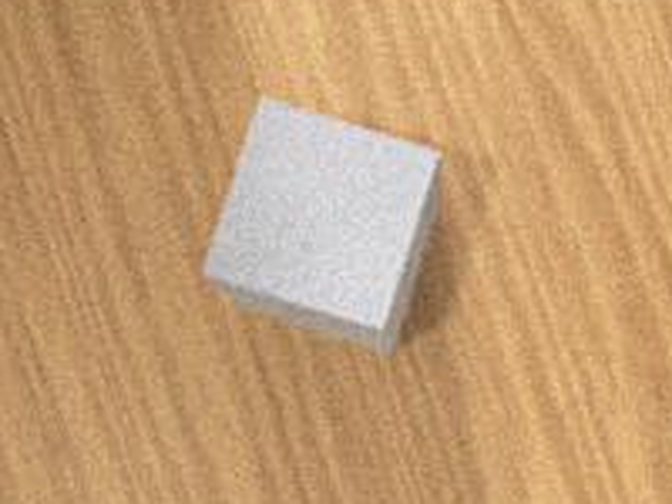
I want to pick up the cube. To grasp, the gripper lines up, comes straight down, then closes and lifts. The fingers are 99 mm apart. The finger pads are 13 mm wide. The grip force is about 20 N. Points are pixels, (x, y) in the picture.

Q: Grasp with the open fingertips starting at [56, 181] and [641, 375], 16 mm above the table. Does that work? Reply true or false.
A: true
